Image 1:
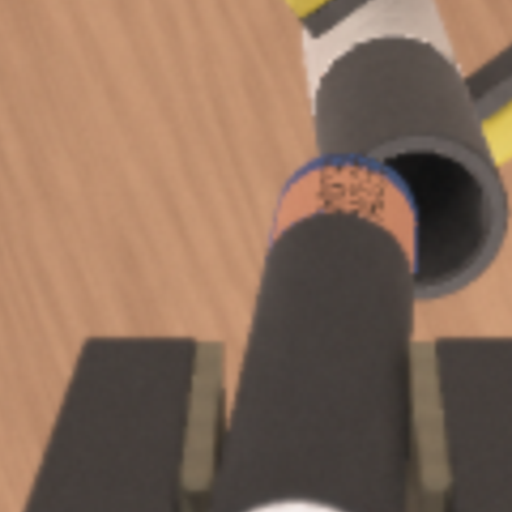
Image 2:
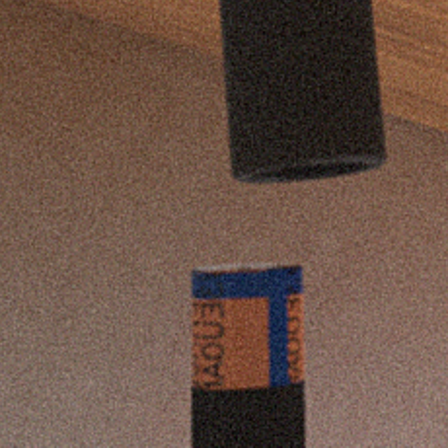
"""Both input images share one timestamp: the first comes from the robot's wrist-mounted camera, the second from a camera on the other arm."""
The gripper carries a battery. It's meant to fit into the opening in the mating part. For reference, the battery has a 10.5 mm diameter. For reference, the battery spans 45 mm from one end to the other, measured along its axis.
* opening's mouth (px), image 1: [418, 218]
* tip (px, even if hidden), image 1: [346, 216]
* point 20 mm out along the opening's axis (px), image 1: [450, 343]
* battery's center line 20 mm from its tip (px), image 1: [329, 350]
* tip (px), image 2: [247, 265]
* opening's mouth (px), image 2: [310, 172]
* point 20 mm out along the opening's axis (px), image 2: [328, 392]
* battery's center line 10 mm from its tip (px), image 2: [248, 374]
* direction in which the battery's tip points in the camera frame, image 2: [-0.04, -0.98, 0.18]
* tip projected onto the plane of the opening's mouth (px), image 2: [240, 183]
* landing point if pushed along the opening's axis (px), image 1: [340, 175]
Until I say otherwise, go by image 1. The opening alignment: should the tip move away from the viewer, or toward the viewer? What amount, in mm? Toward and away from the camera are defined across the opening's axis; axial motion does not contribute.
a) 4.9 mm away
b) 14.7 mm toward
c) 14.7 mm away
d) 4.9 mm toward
a
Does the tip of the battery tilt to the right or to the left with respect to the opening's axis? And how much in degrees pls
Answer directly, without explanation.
7° right
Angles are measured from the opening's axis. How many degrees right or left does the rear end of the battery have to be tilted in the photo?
7° right.
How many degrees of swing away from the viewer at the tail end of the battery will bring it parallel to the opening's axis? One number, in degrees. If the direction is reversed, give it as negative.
+1
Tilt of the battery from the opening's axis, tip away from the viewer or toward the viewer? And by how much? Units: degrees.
1° away
